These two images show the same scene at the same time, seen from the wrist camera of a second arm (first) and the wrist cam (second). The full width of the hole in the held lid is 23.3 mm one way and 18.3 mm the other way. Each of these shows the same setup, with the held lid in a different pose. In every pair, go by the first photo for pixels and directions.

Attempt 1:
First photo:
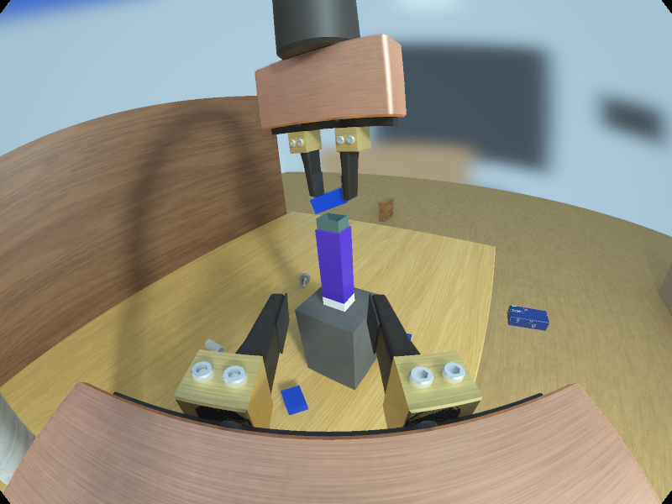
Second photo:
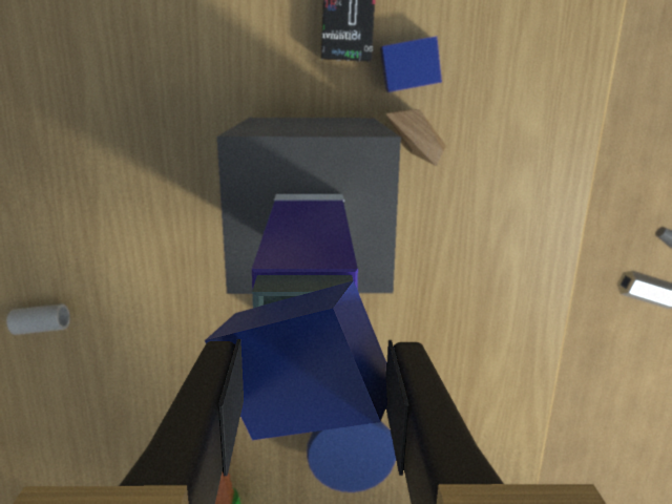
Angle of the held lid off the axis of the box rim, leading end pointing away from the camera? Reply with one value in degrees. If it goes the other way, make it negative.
-10
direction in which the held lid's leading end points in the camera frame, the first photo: [0.37, 0.88, 0.28]

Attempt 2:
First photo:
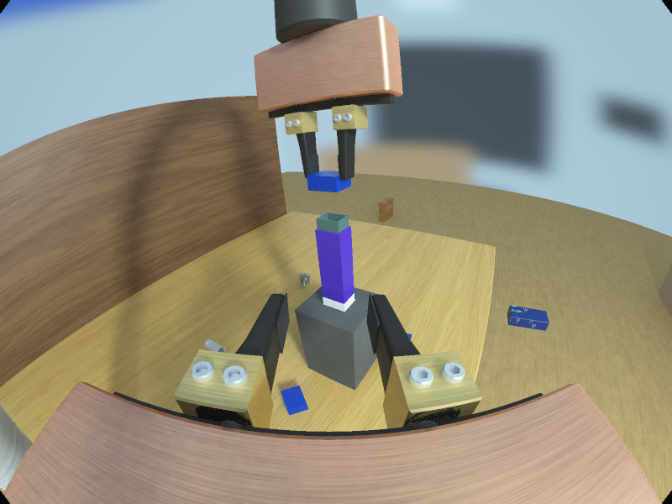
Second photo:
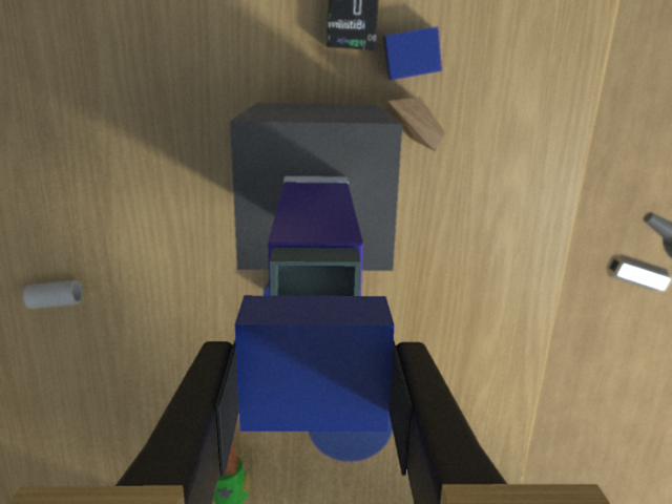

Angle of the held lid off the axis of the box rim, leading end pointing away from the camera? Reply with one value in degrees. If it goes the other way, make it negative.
0
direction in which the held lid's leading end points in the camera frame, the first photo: [0.07, 0.89, 0.46]

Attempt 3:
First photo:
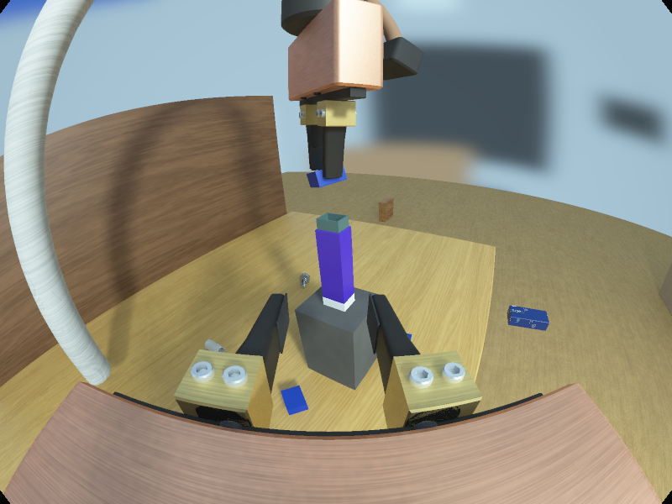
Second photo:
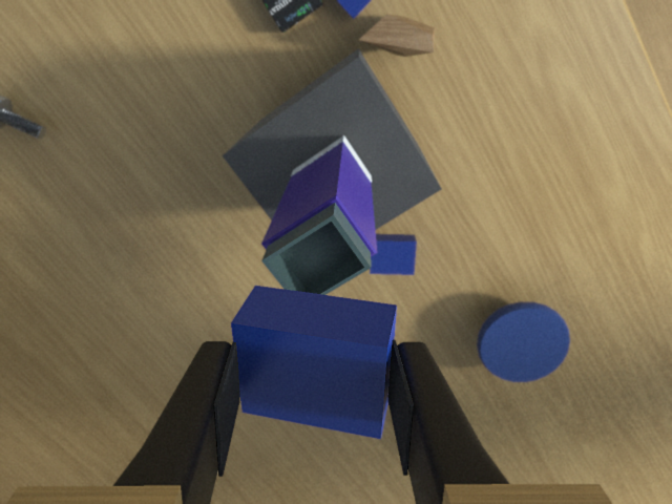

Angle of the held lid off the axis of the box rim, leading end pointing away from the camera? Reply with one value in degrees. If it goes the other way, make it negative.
-8
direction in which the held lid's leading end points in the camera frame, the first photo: [0.27, 0.91, 0.33]

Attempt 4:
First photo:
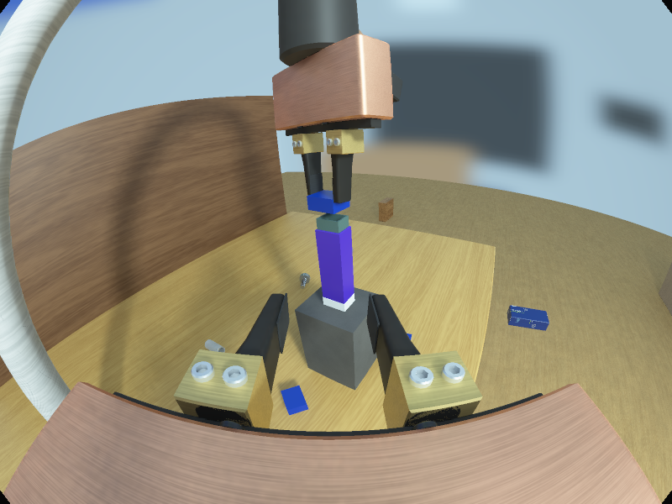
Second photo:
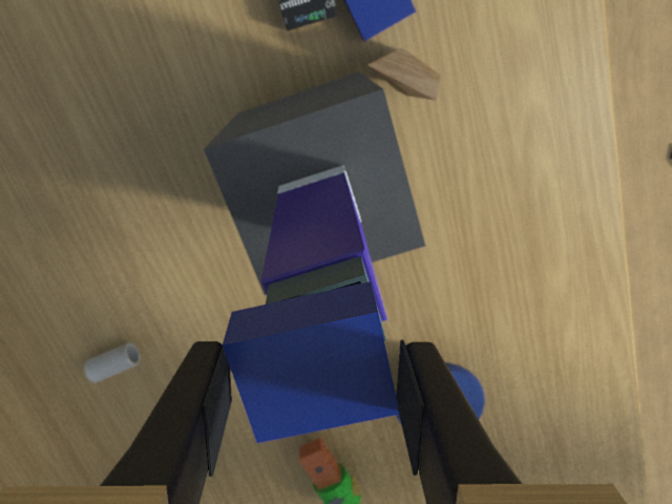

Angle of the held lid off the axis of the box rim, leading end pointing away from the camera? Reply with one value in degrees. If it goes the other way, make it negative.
0
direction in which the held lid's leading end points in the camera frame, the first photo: [0.07, 0.89, 0.46]
